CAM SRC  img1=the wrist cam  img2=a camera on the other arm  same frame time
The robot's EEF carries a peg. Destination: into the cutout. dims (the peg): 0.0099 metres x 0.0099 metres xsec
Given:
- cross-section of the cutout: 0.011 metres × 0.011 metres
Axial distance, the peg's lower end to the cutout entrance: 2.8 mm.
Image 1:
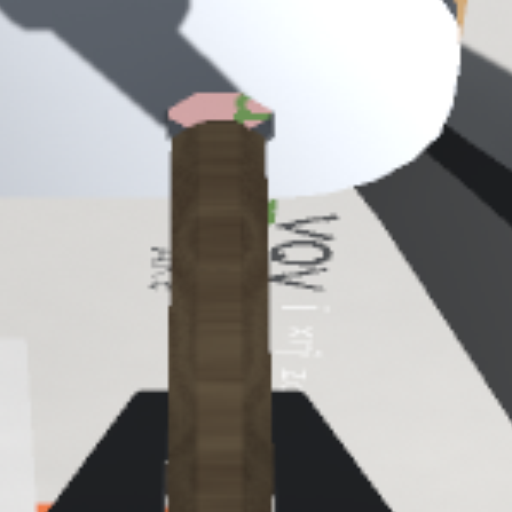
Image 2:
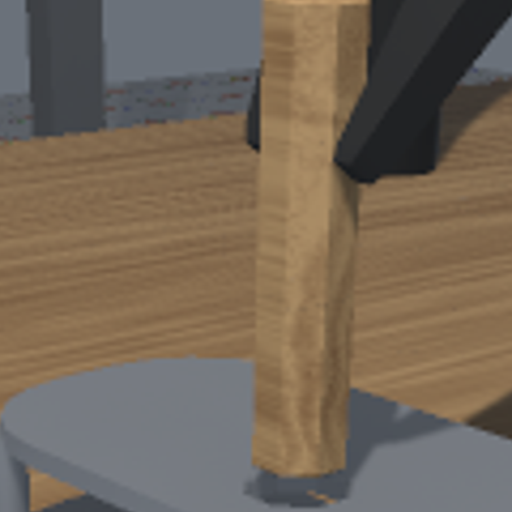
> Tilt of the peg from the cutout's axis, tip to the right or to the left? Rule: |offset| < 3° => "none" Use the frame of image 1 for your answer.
none
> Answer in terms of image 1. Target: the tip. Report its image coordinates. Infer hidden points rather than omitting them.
[218, 147]
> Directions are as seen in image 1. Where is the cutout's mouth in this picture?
[219, 125]
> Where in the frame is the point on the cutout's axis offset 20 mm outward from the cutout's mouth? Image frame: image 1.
[219, 289]
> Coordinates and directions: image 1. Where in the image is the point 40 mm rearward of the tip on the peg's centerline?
[220, 497]
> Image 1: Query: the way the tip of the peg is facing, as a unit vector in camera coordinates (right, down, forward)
[0.00, -0.85, 0.52]
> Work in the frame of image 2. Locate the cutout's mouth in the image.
[297, 487]
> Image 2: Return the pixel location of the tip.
[298, 461]
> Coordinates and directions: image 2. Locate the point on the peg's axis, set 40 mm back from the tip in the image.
[314, 54]
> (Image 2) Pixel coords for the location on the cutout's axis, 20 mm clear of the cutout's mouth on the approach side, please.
[303, 299]
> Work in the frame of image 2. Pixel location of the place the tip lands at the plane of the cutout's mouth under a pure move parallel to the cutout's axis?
[298, 486]
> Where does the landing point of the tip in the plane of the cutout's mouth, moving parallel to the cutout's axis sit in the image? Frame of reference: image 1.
[218, 124]
